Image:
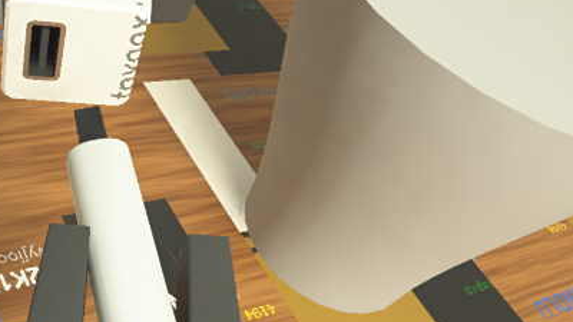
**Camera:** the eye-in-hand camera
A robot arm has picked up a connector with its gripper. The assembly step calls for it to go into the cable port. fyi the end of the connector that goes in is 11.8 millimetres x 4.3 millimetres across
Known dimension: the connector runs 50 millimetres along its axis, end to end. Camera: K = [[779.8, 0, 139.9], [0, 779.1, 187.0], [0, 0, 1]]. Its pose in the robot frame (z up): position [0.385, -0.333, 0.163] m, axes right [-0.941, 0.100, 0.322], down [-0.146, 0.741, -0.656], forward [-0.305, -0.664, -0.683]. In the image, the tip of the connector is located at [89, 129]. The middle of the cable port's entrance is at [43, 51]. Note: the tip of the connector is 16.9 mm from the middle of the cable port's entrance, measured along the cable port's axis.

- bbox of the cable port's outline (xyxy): [27, 24, 61, 77]
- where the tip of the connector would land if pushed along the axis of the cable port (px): [86, 60]
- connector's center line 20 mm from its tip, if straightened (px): [93, 226]
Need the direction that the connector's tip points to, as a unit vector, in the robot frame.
[0.14, -0.99, 0.04]
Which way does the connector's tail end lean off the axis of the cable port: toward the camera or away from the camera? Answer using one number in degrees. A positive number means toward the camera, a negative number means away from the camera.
1
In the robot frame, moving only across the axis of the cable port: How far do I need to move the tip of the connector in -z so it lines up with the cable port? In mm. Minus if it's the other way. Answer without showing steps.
0.0
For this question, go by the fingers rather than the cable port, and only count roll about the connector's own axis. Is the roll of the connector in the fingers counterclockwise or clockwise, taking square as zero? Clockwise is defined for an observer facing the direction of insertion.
counterclockwise
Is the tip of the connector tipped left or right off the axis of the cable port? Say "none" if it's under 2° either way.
left
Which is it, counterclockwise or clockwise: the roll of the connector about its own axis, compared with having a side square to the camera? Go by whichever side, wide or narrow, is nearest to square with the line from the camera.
clockwise
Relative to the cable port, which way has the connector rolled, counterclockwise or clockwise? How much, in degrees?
13° counterclockwise
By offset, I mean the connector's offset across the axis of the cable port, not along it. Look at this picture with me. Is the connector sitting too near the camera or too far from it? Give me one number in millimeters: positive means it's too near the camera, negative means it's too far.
-2.2 mm
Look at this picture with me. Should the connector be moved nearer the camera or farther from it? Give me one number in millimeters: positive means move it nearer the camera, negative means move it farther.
+2.2 mm
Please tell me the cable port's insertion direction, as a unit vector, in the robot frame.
[0.00, -1.00, 0.09]
